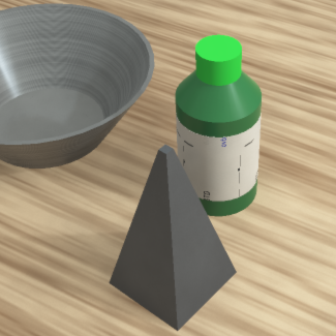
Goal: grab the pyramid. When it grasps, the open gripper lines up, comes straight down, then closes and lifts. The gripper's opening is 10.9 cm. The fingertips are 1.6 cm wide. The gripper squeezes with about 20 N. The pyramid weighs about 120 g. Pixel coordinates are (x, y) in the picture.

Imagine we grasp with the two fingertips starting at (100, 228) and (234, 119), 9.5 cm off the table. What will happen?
It's held firmly, and lifts cleanly.
